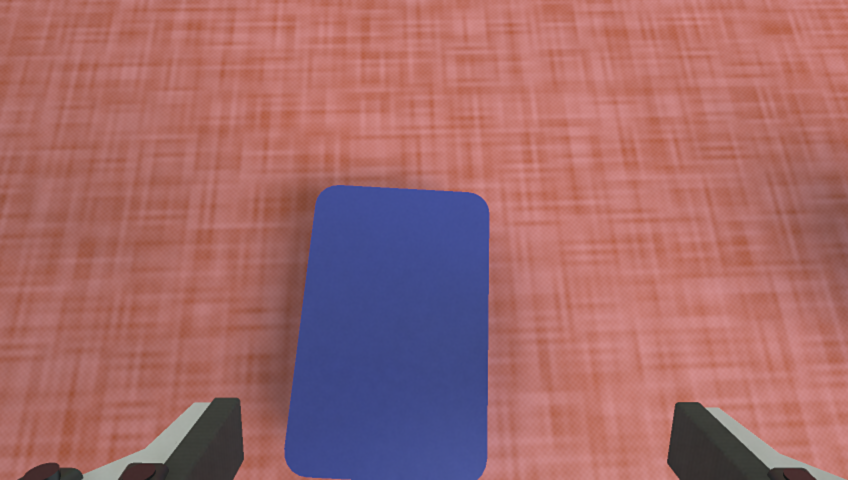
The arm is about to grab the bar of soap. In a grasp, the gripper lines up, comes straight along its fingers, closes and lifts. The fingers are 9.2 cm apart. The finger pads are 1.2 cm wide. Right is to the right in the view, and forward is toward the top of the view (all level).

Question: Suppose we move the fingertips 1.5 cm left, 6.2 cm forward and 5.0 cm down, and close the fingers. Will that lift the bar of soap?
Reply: Yes
